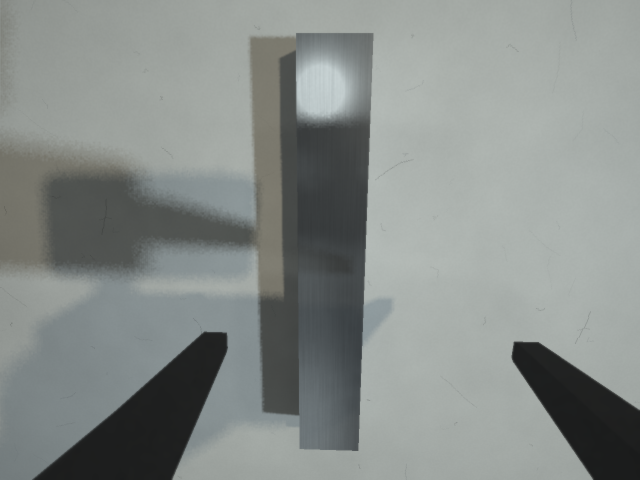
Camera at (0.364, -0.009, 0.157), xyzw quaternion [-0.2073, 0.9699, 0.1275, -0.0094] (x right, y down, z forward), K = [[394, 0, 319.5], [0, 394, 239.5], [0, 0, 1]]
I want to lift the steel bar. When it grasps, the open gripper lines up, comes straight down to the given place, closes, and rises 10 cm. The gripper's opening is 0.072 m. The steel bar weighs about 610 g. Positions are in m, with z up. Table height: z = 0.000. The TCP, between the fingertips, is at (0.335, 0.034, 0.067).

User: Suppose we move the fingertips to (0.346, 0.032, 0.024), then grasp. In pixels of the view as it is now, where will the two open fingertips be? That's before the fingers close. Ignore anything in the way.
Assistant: (231, 265) and (434, 270)

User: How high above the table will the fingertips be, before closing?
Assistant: 0.024 m

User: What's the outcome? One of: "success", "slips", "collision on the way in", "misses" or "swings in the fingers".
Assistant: misses

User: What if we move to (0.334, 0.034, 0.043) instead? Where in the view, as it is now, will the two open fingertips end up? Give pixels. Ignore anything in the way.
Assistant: (251, 304) and (482, 310)

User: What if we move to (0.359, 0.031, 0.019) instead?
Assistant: (201, 243) and (398, 248)
